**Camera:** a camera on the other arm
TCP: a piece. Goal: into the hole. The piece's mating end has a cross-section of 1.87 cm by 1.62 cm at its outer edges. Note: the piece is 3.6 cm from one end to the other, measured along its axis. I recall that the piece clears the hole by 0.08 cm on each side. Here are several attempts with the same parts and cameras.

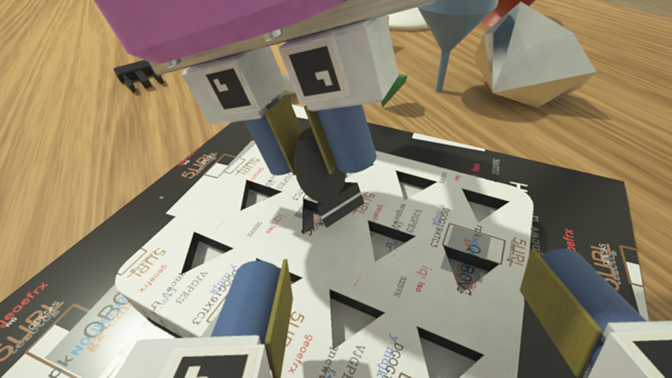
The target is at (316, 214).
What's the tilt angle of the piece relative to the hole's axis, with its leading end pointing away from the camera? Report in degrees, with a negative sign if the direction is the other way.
-10
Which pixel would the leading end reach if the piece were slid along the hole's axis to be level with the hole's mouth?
(339, 223)

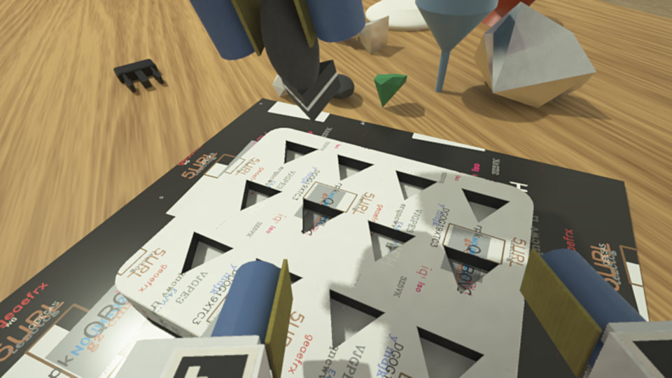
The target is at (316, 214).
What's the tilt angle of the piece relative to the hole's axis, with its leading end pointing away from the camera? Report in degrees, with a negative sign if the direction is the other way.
+6
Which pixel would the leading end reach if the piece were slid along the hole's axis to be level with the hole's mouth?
(324, 207)

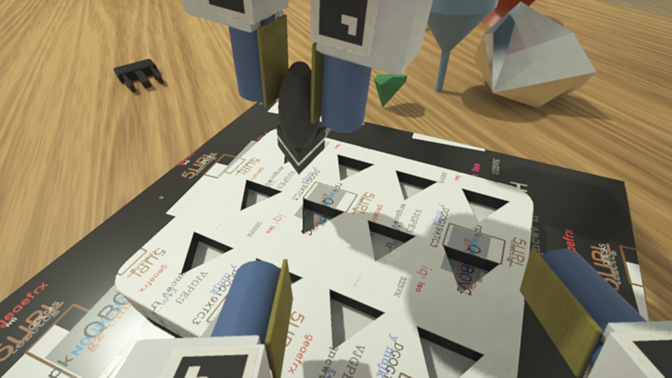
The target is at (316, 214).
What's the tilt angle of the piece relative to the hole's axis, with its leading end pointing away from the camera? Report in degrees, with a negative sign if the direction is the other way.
+3
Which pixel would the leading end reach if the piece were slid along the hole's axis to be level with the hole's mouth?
(307, 205)

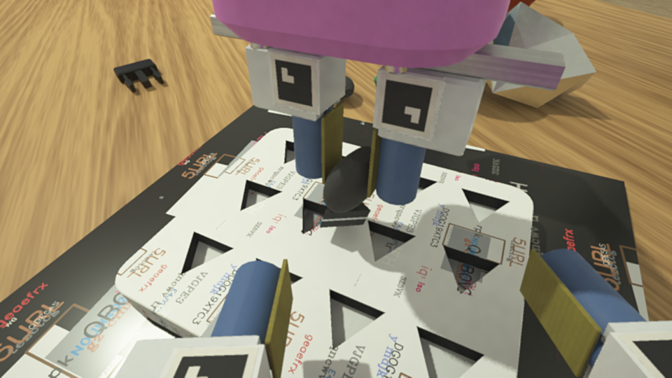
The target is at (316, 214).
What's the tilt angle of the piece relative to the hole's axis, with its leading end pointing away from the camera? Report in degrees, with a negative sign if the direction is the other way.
+8
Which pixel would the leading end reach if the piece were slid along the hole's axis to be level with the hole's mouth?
(339, 223)

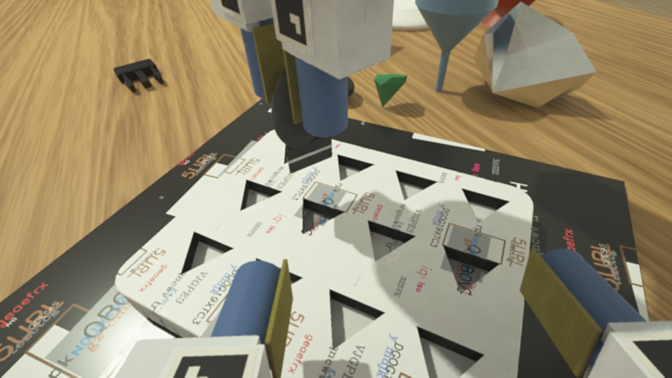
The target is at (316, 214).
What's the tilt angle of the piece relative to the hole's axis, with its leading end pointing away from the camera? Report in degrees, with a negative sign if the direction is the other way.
0
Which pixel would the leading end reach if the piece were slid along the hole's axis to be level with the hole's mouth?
(311, 204)

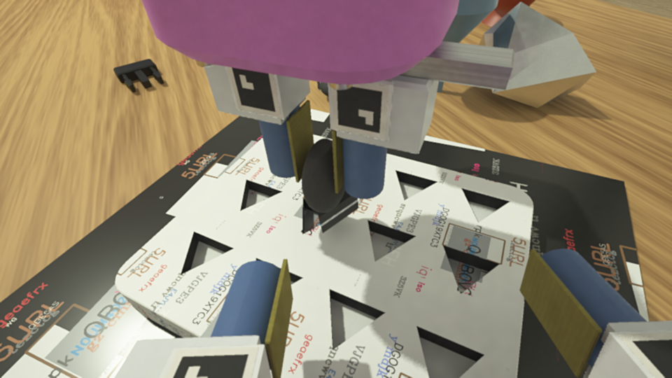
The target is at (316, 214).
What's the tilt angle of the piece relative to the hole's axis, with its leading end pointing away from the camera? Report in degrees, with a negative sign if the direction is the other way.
+5
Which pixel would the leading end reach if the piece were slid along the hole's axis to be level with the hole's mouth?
(333, 221)

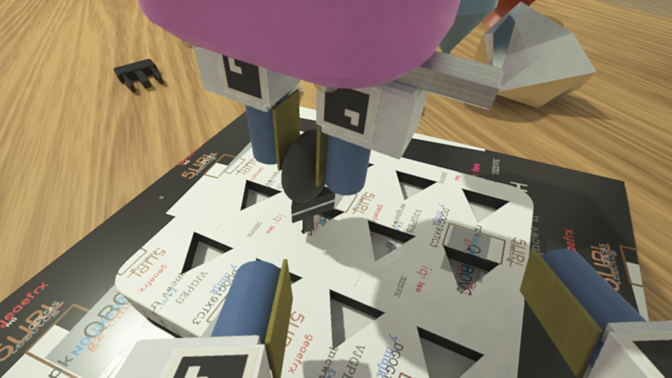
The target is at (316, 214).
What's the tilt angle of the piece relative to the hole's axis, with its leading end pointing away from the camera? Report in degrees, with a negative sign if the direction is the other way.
+4
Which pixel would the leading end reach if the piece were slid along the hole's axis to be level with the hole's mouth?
(309, 219)

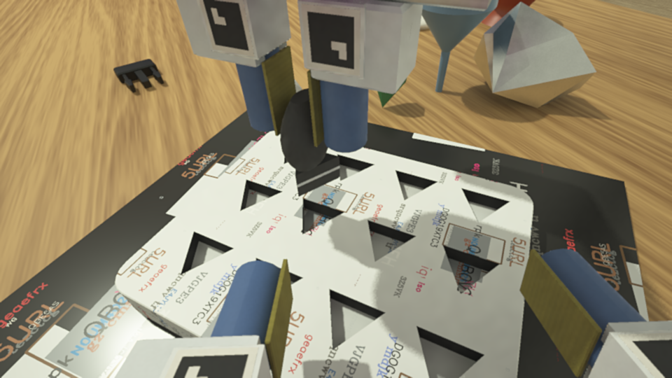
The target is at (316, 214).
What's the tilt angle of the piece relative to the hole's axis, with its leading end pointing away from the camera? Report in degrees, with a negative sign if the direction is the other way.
0
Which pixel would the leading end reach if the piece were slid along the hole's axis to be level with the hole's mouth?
(316, 214)
